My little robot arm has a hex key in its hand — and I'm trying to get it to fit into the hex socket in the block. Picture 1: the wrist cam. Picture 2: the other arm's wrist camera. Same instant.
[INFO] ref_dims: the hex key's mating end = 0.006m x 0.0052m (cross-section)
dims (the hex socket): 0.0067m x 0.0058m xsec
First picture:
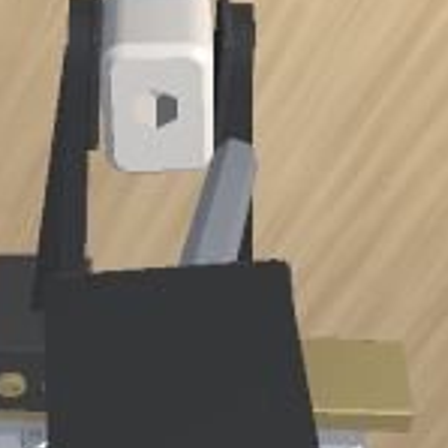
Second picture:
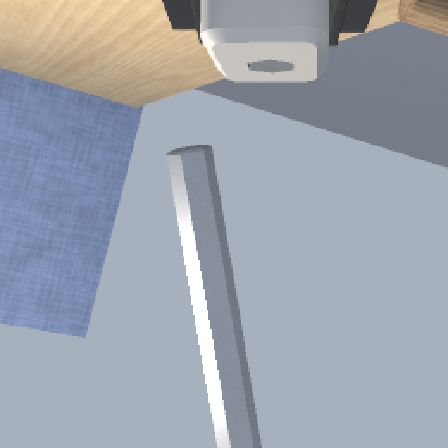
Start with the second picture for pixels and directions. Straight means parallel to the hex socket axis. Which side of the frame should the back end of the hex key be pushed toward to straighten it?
Left

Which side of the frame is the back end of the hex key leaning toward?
Right

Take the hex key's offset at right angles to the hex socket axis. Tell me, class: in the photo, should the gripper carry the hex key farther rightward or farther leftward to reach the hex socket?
It should carry it farther rightward.

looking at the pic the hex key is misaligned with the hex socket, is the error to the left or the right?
to the left

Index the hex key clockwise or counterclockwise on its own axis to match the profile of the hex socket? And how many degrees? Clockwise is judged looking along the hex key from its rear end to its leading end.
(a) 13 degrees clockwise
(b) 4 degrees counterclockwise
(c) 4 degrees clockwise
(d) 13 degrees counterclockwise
a

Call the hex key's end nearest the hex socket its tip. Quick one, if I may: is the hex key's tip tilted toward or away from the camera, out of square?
Toward

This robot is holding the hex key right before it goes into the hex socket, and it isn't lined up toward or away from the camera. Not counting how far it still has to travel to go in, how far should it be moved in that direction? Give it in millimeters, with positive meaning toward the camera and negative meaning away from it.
+1.1 mm
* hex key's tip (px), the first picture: (236, 157)
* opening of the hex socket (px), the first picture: (155, 109)
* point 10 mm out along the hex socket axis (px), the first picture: (155, 155)
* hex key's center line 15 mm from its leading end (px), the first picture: (222, 206)
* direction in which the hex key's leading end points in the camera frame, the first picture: [0.16, -0.32, 0.93]
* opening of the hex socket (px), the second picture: (270, 66)
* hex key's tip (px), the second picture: (188, 148)
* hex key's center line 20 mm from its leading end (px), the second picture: (214, 297)
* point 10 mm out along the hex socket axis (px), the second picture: (269, 143)
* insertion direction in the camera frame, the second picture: [0.02, -0.99, 0.11]
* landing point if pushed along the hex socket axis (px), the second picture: (190, 66)
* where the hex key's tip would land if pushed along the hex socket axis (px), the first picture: (232, 108)

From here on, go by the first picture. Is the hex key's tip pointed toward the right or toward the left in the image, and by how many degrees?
Toward the right, 8°

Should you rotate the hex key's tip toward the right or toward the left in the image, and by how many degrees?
Toward the left, 8°

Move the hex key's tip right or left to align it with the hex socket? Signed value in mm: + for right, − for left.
-10.3
